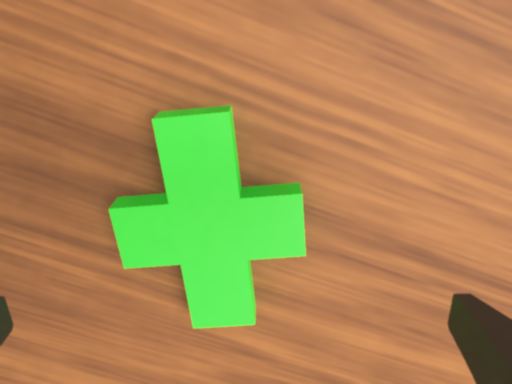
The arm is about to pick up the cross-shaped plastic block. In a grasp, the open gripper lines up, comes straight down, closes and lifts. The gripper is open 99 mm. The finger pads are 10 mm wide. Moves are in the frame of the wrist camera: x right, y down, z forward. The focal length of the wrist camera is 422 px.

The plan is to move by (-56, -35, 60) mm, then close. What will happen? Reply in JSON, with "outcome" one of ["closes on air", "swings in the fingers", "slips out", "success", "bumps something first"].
{"outcome": "bumps something first"}

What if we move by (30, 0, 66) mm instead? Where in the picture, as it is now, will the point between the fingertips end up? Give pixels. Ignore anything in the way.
(318, 261)

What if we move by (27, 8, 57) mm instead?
(311, 287)
